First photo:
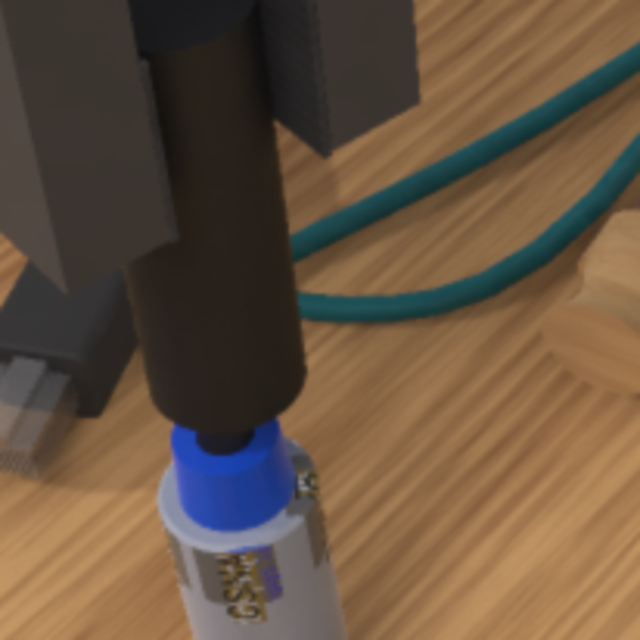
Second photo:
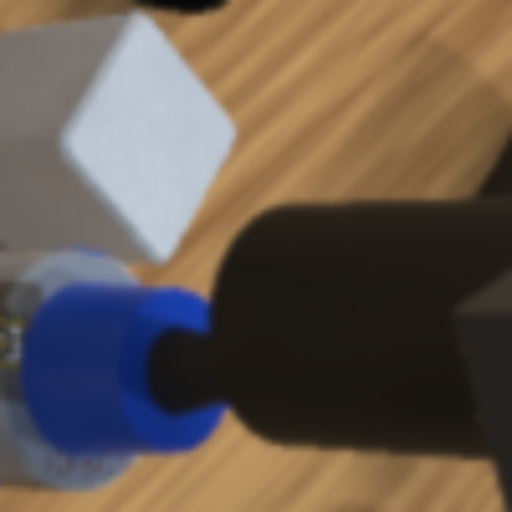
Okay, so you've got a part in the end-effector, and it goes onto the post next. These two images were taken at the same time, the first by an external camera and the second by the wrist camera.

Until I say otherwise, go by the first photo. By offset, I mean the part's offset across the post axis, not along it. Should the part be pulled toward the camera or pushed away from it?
pushed

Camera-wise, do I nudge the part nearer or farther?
farther

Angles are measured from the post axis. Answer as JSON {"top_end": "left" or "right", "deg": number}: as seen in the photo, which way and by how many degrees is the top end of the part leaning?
{"top_end": "right", "deg": 2.1}

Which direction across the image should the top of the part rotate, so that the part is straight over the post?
Left

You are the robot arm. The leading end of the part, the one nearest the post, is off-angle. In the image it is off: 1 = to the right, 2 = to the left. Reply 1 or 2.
2

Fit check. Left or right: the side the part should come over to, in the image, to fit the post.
Left

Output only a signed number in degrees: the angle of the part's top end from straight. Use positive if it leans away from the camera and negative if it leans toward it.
1.6

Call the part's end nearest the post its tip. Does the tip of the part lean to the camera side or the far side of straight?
It leans to the camera side, by 1.6°.

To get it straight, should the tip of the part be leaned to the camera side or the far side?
Lean it 1.6° to the far side.
